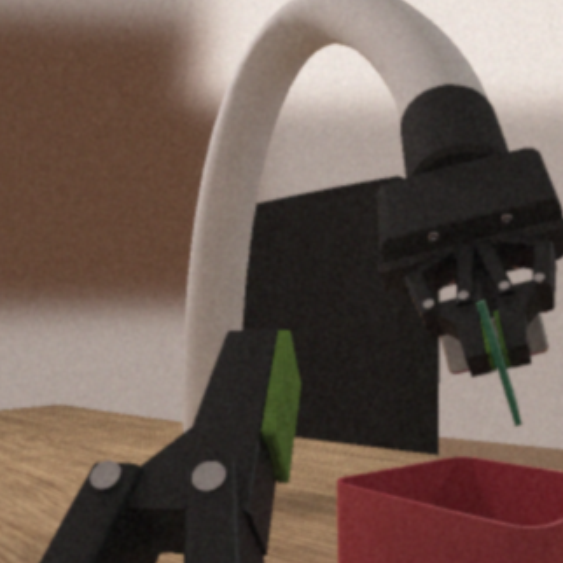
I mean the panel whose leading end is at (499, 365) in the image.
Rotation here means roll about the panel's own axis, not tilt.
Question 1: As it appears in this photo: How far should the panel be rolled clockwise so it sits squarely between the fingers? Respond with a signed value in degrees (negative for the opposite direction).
+5

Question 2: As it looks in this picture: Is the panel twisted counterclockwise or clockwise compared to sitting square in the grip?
counterclockwise
